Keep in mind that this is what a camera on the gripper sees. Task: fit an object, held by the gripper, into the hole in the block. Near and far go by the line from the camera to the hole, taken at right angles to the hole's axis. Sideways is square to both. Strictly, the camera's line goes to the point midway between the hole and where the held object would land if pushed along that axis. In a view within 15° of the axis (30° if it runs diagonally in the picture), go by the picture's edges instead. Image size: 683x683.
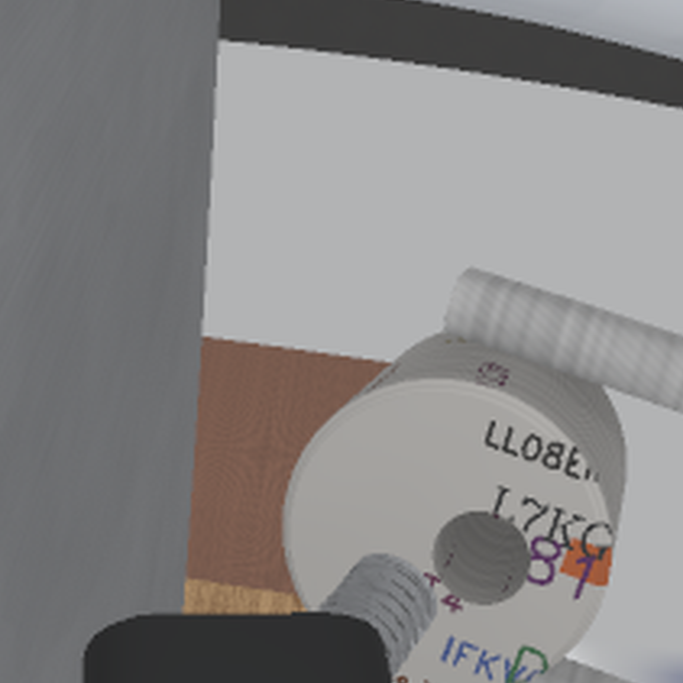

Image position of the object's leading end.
(395,591)
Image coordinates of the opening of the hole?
(481,558)
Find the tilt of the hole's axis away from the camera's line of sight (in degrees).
24
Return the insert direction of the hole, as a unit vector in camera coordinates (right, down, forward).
[0.47, -0.26, 0.84]
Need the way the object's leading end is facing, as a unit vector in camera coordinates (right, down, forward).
[0.62, -0.49, 0.61]
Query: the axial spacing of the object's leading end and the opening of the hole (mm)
15.7
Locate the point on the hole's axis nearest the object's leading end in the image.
(452,617)
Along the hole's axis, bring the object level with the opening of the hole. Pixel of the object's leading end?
(430,535)
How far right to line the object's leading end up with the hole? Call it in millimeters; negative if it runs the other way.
6.3
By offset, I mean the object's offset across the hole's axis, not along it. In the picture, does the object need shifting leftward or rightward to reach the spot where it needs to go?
It needs shifting rightward.
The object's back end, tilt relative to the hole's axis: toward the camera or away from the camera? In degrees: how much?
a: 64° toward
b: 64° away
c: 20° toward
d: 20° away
d
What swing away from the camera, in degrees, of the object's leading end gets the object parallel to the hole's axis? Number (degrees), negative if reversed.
20
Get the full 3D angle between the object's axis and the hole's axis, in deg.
21
